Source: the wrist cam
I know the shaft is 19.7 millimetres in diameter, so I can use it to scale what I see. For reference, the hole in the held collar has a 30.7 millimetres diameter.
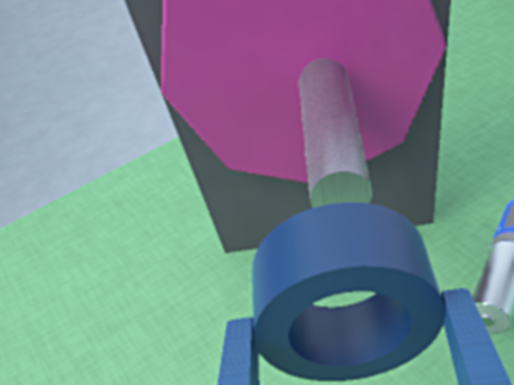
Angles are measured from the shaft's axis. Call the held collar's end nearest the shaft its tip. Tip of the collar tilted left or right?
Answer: Left
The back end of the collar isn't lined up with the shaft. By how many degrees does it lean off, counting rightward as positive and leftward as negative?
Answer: +2°
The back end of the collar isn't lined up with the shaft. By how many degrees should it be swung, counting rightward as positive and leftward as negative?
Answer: -2°
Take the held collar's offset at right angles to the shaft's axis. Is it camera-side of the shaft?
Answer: Yes.
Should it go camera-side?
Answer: No.
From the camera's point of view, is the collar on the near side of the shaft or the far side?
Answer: The near side.
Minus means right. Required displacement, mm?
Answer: -3.5 mm
